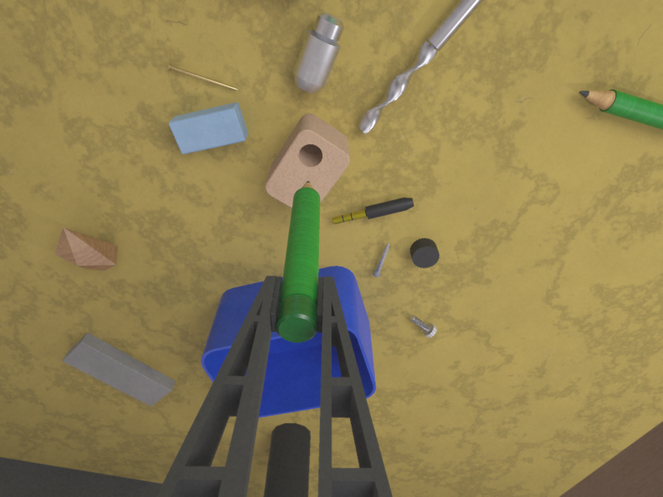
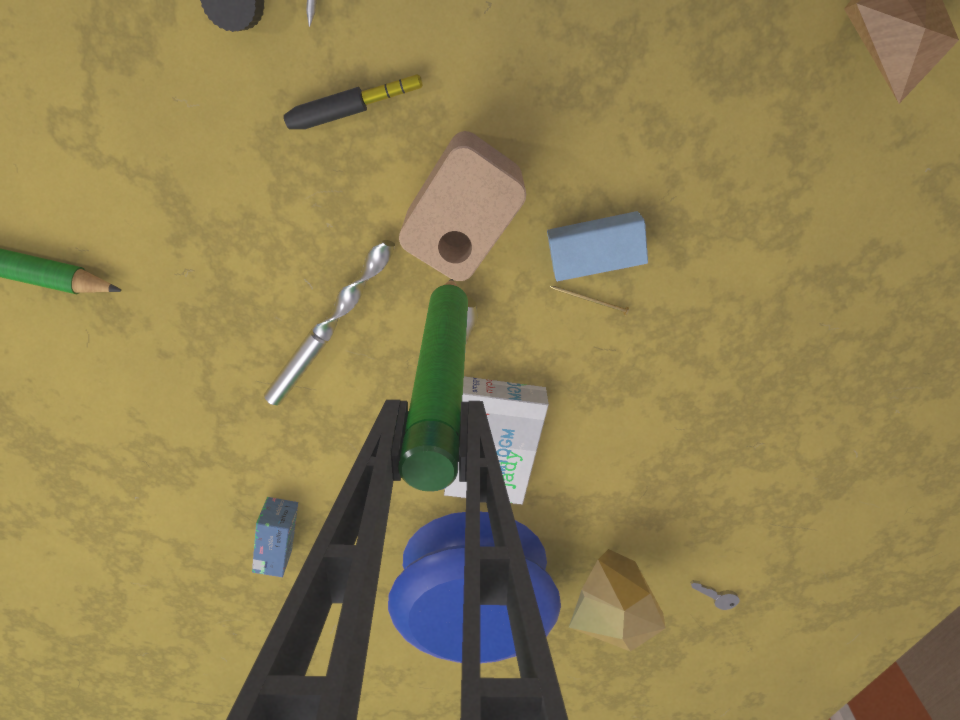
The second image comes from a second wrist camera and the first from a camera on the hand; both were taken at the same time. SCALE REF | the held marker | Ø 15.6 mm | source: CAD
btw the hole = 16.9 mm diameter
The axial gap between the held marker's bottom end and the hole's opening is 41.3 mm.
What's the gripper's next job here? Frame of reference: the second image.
It's lined up and straight, so slide it straight in.
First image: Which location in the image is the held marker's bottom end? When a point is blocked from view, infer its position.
(308, 181)
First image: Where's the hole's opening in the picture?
(310, 155)
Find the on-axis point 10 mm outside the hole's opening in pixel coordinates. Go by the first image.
(310, 161)
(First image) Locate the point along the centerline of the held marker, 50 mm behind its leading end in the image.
(304, 224)
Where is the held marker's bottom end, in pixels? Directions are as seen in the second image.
(451, 280)
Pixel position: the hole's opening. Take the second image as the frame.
(455, 247)
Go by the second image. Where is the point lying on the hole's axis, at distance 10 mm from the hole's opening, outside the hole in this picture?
(454, 254)
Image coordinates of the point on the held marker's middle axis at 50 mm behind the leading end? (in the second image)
(445, 334)
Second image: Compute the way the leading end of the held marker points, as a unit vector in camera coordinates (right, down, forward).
[0.01, -0.51, 0.86]
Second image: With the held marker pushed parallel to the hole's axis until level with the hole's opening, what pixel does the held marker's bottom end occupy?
(454, 247)
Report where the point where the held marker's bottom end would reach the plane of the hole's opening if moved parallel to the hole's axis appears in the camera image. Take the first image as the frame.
(310, 155)
